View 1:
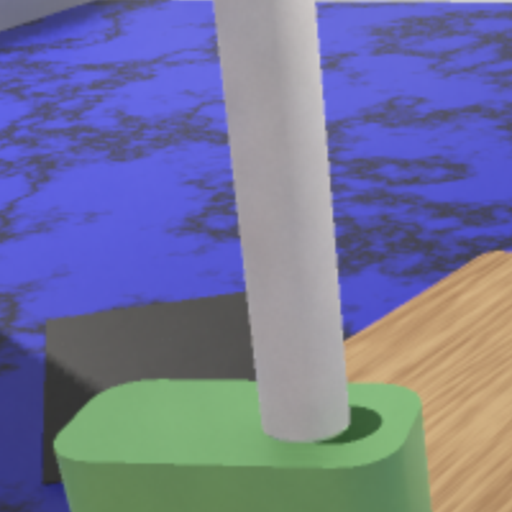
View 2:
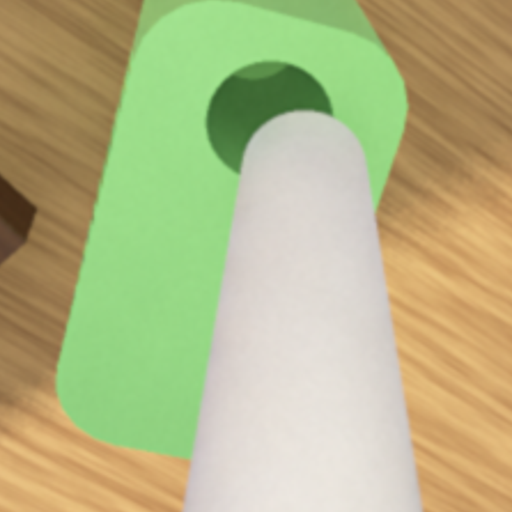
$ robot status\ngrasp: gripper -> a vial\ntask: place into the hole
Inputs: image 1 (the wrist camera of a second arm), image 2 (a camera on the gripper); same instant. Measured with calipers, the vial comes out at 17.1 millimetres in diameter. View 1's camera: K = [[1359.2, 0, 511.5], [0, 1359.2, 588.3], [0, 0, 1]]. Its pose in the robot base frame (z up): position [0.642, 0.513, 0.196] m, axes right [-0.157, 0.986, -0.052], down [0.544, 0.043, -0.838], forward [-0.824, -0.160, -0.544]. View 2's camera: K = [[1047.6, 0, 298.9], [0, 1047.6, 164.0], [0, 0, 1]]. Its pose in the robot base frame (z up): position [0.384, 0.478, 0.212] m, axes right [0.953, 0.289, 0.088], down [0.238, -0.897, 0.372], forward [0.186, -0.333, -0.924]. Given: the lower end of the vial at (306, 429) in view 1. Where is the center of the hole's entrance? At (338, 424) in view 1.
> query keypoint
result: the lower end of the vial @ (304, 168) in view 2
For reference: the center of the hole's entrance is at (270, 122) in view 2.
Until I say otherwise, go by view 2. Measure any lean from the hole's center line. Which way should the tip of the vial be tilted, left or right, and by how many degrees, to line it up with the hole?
Left, 4.8 degrees
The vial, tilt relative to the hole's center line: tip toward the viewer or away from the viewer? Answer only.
away
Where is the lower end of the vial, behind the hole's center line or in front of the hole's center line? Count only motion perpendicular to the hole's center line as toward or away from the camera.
behind
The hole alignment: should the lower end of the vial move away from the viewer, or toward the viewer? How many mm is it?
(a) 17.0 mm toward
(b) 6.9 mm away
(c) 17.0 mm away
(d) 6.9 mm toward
d
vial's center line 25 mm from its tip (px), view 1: (294, 303)
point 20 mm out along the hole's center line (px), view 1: (326, 330)
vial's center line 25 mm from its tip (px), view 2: (304, 241)
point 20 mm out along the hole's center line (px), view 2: (280, 178)
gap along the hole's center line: 1.9 mm
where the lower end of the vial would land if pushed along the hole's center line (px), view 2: (303, 163)
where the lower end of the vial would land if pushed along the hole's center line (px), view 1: (308, 437)
